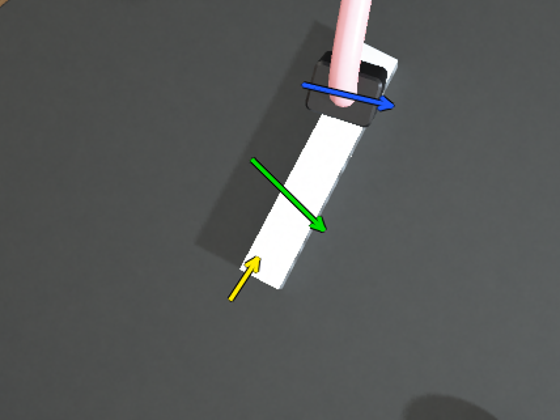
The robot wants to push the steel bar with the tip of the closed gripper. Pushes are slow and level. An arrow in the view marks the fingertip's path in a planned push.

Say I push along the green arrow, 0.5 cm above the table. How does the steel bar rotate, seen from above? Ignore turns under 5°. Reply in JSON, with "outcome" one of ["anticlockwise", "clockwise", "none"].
{"outcome": "anticlockwise"}
